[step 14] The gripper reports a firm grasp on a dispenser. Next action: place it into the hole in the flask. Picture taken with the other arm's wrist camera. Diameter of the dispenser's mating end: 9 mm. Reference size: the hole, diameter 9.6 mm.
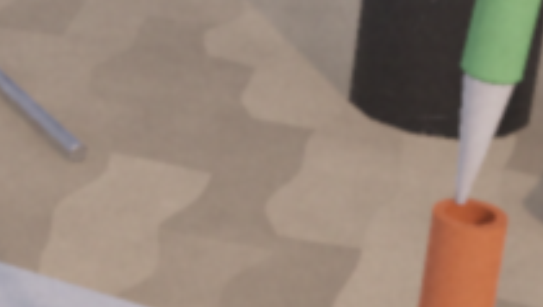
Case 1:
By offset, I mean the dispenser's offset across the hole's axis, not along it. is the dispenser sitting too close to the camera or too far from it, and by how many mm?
too far from the camera, 4.1 mm
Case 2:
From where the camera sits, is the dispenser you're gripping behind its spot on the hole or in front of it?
Behind
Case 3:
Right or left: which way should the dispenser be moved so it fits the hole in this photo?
right
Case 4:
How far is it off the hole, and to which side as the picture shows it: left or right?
2.3 mm to the left
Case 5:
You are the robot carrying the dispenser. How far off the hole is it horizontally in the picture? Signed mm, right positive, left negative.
-2.3 mm
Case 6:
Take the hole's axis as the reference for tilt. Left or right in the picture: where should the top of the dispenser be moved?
Left
